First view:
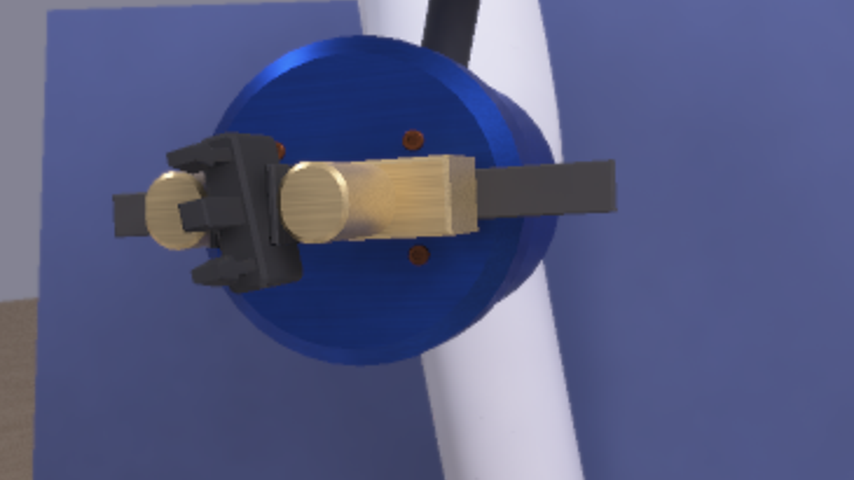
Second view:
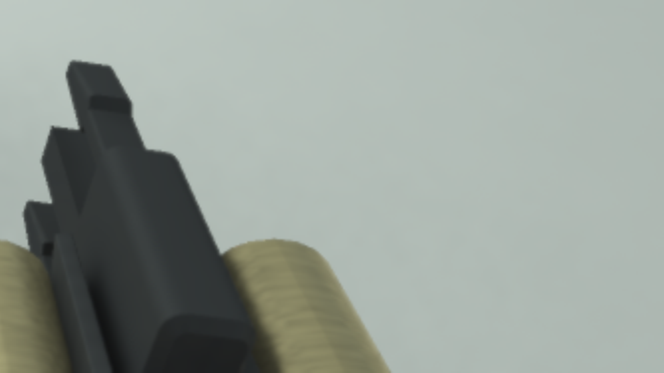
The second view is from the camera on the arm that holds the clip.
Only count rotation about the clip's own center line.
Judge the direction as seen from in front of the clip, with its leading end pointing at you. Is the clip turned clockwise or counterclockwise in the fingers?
Counterclockwise
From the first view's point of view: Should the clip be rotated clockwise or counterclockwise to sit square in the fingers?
Clockwise
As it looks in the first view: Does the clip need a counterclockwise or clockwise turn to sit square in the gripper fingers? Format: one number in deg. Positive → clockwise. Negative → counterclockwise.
10
